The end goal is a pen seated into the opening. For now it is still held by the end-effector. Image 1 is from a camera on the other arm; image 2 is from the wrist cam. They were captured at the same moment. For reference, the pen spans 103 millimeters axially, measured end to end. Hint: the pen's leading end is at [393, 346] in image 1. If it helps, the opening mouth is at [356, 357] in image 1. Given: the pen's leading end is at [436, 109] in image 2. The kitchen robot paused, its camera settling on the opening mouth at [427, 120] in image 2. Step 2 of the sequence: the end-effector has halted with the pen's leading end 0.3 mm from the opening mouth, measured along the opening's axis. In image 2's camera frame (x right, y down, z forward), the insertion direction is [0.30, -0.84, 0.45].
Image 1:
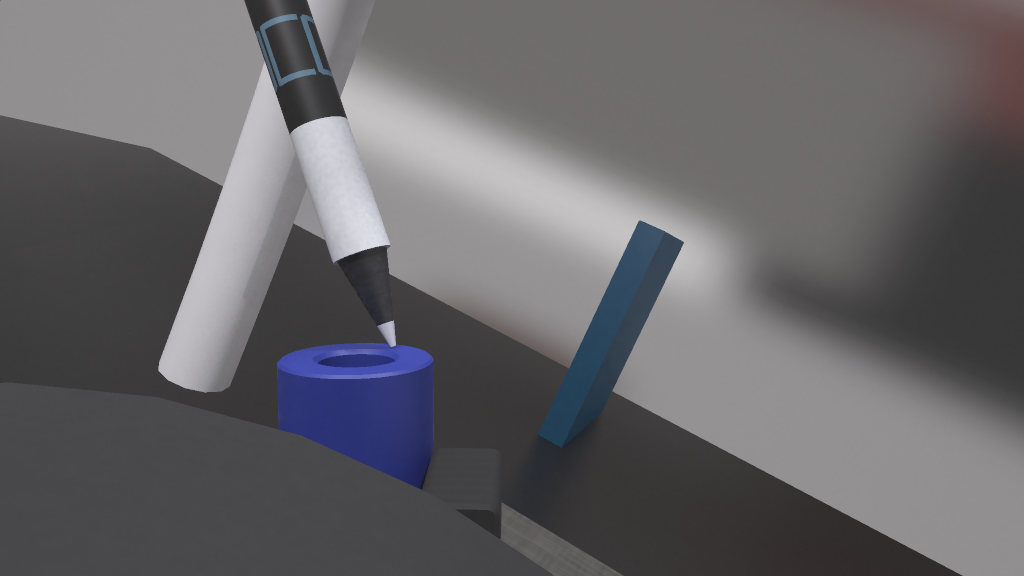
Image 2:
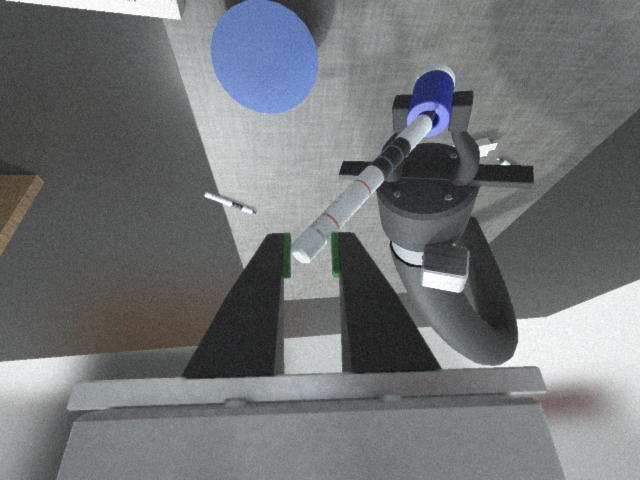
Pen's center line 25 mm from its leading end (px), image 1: [338, 185]
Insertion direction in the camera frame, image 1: [-0.02, 0.99, 0.12]
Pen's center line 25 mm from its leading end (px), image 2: [411, 135]
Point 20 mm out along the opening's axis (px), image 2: [422, 147]
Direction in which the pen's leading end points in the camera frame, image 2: [0.62, -0.67, 0.41]
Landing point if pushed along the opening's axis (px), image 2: [436, 108]
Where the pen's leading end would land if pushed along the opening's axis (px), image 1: [393, 348]

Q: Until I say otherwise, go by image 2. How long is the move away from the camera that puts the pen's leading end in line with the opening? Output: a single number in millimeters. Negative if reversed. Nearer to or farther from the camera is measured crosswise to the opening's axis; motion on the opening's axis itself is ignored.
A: 6.8

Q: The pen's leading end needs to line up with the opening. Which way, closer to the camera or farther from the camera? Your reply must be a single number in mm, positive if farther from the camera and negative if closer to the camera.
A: 6.8

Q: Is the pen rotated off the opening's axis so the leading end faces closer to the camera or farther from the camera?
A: Farther

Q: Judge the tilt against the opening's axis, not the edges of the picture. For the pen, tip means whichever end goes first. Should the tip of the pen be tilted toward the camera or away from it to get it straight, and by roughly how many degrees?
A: Toward the camera, 7°

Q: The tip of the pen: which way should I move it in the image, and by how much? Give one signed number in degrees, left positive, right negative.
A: 20°

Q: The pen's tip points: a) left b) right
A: b
